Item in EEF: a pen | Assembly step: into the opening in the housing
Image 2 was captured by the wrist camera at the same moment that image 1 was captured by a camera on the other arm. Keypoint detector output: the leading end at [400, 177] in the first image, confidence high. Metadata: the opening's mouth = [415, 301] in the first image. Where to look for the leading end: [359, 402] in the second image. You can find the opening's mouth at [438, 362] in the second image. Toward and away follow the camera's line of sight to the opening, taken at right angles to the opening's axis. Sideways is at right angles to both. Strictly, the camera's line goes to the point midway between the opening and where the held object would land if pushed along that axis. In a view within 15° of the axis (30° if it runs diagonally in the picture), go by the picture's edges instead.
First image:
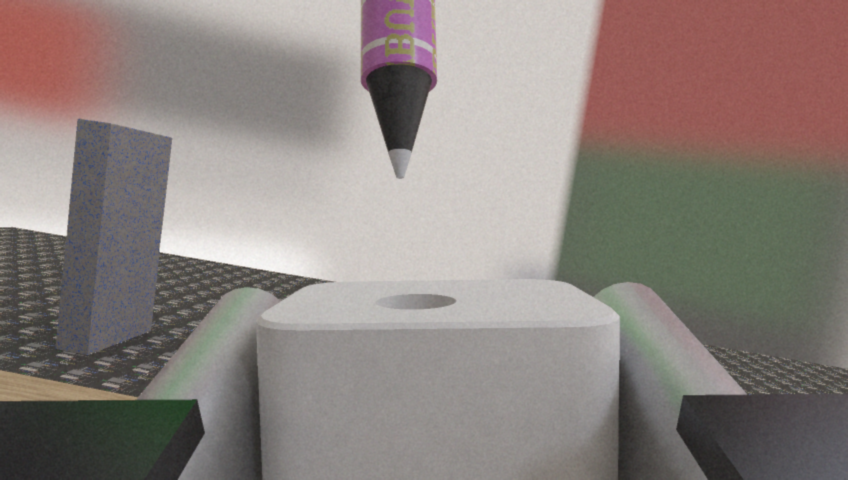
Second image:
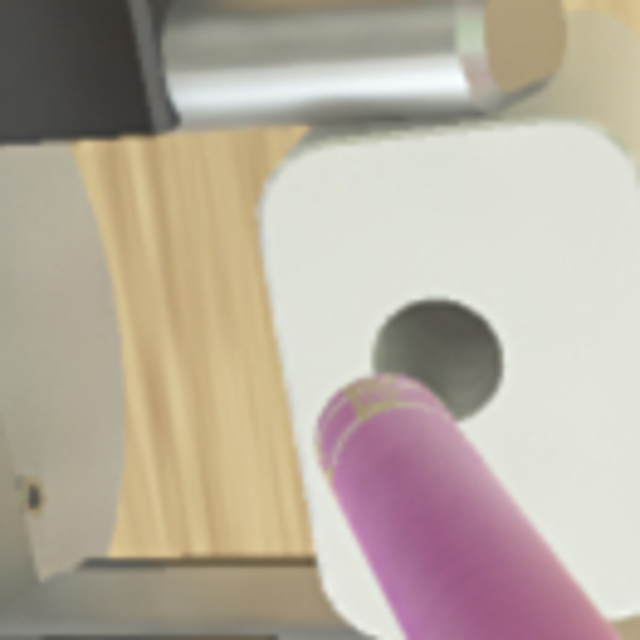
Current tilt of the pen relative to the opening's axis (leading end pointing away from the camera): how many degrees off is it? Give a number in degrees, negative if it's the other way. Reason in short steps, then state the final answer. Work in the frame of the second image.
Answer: Leading end at [359, 402]
50 mm back along its center line: [474, 586]
If it were straight, that would be at [261, 626]
The difference has a component of 101.5 px closer to the camera
At about 15.89 px/mm, that's 101.5 / 15.89 = 6.4 mm
Its rear end leans asin(6.4 / 50) = 7° that way, so its leading end points farther from the camera
Answer: 7

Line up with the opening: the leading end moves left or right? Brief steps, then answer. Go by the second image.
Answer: Leading end at [359, 402], opening at [438, 362]
Gap along the axis ≈ 16.6 mm
Pushed straight in, it lands at [382, 350]
Its miss has a component of 56.3 px left
Scale that way ≈ 12.12 px/mm
Offset = 56.3 / 12.12 = 4.6 mm
Answer: right
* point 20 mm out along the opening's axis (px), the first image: [413, 153]
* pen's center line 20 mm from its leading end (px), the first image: [398, 33]
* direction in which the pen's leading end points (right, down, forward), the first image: [0.02, 0.98, -0.18]
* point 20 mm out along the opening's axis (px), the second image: [416, 426]
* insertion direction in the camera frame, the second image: [-0.07, -0.33, 0.94]
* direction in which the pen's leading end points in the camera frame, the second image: [-0.32, -0.29, 0.90]
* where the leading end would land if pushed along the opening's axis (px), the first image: [402, 307]
